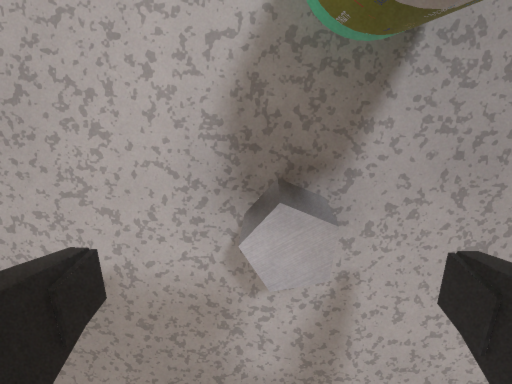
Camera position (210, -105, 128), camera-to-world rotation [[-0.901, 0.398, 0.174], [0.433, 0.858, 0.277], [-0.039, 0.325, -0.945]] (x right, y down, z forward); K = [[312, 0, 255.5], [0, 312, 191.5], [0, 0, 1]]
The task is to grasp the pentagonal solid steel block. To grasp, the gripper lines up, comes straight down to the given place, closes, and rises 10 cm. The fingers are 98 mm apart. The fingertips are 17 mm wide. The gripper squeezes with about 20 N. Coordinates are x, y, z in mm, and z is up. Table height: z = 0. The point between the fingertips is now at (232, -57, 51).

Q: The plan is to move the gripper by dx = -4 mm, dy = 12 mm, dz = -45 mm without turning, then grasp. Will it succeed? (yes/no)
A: yes

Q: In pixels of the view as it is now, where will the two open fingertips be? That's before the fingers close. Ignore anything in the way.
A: (178, 234) and (405, 236)
